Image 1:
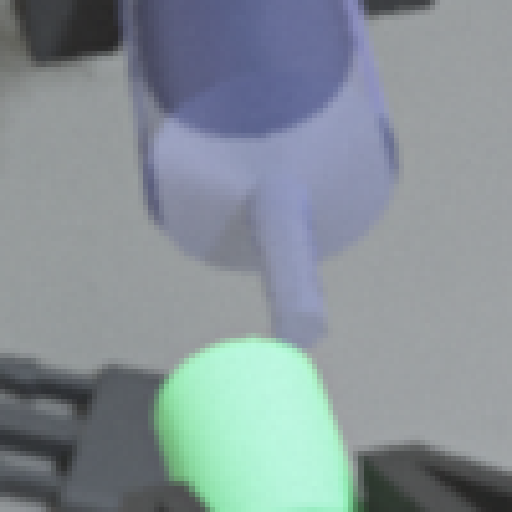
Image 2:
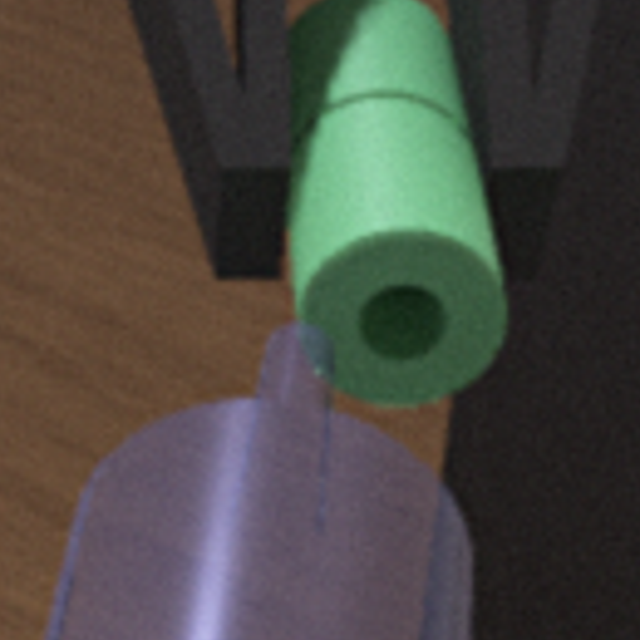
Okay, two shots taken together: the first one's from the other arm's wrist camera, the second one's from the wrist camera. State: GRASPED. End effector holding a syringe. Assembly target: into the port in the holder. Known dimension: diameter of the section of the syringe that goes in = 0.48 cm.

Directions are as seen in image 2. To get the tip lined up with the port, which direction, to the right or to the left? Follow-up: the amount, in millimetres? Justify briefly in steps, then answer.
Tip at (301, 351), port at (402, 322)
Gap along the axis ≈ 4.7 mm
Pushed straight in, it lands at (297, 307)
Its miss has a component of 102.6 px to the left
Scale that way ≈ 17.55 px/mm
Offset = 102.6 / 17.55 = 5.8 mm
Answer: 5.8 mm right

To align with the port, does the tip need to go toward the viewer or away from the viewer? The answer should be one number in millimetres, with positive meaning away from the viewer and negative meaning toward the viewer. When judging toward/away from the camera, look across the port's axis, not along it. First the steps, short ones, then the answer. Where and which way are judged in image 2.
Image 2: tip at (301, 351), port at (402, 322)
Image 1: tip at (300, 331), port at (235, 398)
Let g be the gap along the axis, d the offset away from image 2's camera, and s the offset to the right in image 2
s ≈ -5.8 mm
In image 2 it looks 0.7 mm out along the axis: 0.53 g + 0.85 d + 0.03 s = 0.7
In image 1 it looks 3.2 mm out along the axis: 0.73 g - 0.64 d + 0.25 s = 3.2
Solving: g = 4.7 mm, d = -1.9 mm
Answer: 1.9

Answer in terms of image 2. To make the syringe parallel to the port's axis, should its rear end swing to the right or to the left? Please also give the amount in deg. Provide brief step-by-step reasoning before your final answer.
Tip at (301, 351)
20 mm back along its center line: (268, 580)
If it were straight, that would be at (320, 566)
The difference has a component of 54.0 px to the left
At about 20.2 px/mm, that's 54.0 / 20.2 = 2.7 mm
Its rear end leans asin(2.7 / 20) = 8° that way, so its tip points to the right
Answer: 8 deg right

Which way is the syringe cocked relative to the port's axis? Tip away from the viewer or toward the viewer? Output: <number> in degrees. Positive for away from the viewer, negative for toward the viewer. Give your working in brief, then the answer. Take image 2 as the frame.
Tip at (301, 351)
20 mm back along its center line: (268, 580)
If it were straight, that would be at (320, 566)
The difference has a component of 9.9 px away from the viewer
At about 16.26 px/mm, that's 9.9 / 16.26 = 0.6 mm
Its rear end leans asin(0.6 / 20) = 2° that way, so its tip points toward the viewer
Answer: -2
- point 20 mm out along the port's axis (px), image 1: (175, 218)
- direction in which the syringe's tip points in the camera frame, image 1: [0.00, 0.66, -0.75]
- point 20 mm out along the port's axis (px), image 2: (433, 528)
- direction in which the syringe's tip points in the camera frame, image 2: [0.13, -0.55, 0.82]
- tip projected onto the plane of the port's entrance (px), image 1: (316, 375)
